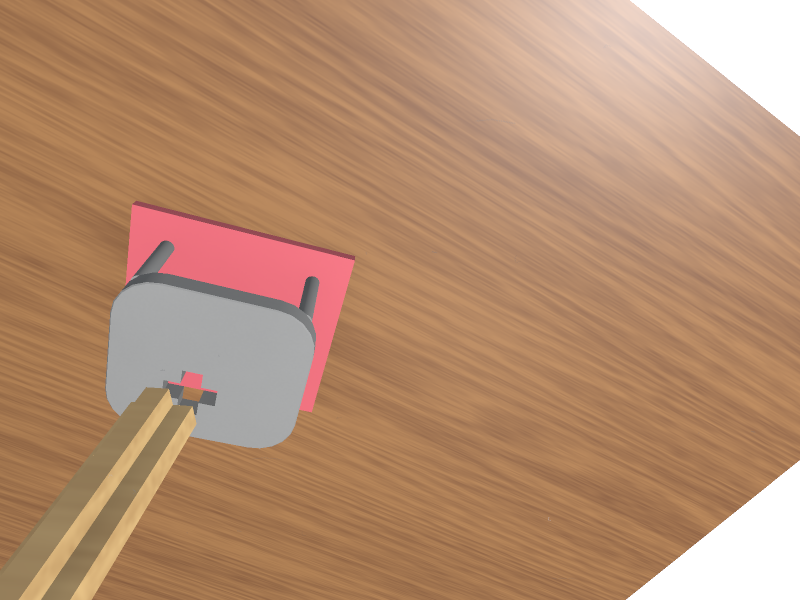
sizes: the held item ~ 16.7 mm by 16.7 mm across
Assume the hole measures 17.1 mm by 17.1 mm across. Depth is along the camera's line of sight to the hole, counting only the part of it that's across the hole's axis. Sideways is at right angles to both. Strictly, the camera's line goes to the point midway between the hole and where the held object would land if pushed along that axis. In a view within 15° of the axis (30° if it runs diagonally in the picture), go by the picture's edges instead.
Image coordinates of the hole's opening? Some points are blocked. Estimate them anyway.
(189, 393)
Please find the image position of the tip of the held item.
(164, 412)
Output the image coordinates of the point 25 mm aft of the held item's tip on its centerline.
(113, 486)
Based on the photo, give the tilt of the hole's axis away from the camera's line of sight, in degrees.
41
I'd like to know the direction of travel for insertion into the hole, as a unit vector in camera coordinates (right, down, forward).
[-0.03, -0.49, 0.87]
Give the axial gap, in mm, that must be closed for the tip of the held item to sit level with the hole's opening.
31 mm
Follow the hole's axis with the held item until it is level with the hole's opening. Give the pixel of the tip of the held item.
(195, 348)
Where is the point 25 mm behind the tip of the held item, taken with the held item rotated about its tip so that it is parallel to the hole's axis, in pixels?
(128, 485)
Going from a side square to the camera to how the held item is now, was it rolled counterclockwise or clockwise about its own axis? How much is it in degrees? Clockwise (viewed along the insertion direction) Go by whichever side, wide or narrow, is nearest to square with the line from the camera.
36 degrees counterclockwise
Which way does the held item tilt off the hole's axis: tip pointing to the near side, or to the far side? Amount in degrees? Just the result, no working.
5 degrees to the near side
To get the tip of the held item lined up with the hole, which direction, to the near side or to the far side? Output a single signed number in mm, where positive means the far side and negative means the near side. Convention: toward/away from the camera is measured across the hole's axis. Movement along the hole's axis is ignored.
18
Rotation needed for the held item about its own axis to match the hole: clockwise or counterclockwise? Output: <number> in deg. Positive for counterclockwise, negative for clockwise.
-17
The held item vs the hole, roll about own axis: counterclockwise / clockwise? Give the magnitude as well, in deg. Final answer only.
17 degrees counterclockwise
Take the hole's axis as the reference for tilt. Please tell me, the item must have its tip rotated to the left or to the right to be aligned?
To the left.
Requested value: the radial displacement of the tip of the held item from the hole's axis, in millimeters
18
